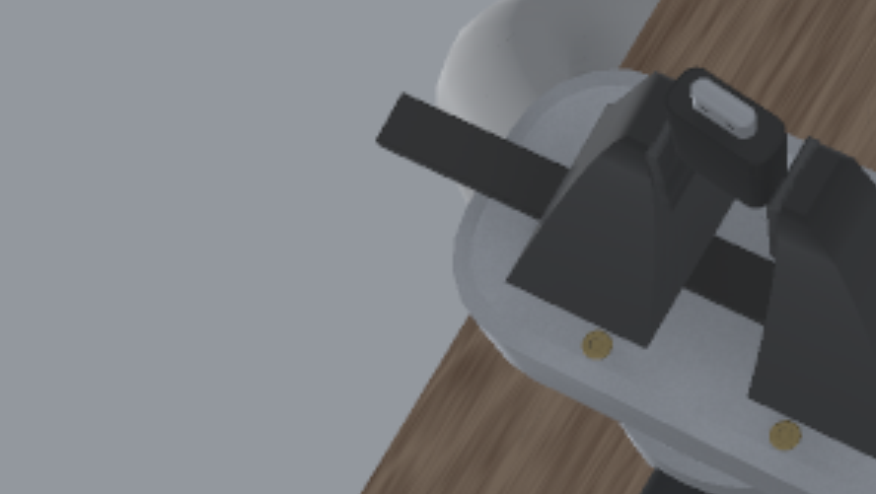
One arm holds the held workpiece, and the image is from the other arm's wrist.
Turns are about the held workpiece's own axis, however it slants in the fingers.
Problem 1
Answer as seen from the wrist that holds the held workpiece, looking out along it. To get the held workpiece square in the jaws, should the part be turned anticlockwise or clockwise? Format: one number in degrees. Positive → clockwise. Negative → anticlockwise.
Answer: +9
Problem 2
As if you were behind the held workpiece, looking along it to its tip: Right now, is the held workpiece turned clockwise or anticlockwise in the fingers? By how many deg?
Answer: Anticlockwise, 9°
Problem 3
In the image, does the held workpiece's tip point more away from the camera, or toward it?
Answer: Toward
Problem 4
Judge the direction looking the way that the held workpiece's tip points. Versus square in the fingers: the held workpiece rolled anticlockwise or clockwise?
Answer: Anticlockwise
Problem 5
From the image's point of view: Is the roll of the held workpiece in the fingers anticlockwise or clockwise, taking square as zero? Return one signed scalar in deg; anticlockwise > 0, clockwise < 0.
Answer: -9
